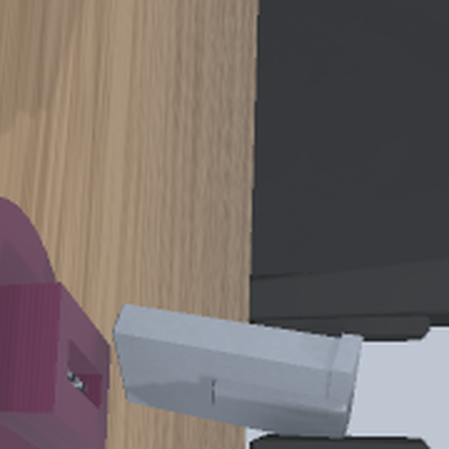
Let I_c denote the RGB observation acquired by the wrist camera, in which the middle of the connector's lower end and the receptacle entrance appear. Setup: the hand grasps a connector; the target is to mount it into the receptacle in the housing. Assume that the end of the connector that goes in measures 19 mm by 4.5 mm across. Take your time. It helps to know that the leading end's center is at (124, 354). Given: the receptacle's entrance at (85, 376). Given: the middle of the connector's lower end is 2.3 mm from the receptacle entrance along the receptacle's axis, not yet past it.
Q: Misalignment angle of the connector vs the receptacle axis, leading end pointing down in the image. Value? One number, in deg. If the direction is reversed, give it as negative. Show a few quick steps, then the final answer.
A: Leading end at (124, 354)
20 mm back along its center line: (287, 385)
If it were straight, that would be at (292, 352)
The difference has a component of 32.8 px down in the image
At about 7.91 px/mm, that's 32.8 / 7.91 = 4.1 mm
Its rear end leans asin(4.1 / 20) = 12° that way, so its leading end points up in the image
So: -12
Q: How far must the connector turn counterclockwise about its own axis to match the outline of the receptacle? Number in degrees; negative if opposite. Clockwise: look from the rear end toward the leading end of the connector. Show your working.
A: Across its leading end, its midline runs from (118, 368) to (129, 341)
Matched to the receptacle, that would run from (119, 370) to (128, 339)
So it's rolled about 17° clockwise
So: 17
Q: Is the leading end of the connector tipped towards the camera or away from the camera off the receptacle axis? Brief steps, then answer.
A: If it were straight, the connector would be seen about 80° from end-on
It's seen about 77° from end-on
Its rear end leans 80 - 77 = 3° towards the camera, so its leading end points away from the camera
So: away
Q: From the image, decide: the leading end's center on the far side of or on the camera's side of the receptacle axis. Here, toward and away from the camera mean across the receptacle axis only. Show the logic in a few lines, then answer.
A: Leading end at (124, 354), receptacle at (85, 376)
Gap along the axis ≈ 2.3 mm
Pushed straight in, it lands at (106, 355)
Its miss has a component of 20.8 px away from the camera
Scale that way ≈ 1.59 px/mm
Offset = 20.8 / 1.59 = 13.1 mm
So: far side
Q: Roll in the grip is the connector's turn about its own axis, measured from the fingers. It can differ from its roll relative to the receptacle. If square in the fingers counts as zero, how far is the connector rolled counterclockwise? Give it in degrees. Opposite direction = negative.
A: -30
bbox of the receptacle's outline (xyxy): [66, 337, 101, 410]
